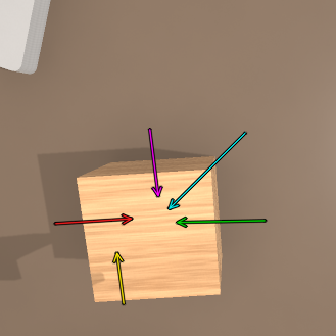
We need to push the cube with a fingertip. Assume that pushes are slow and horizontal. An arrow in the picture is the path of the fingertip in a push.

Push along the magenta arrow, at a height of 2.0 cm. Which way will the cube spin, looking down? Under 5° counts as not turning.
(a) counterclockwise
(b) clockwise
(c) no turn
c
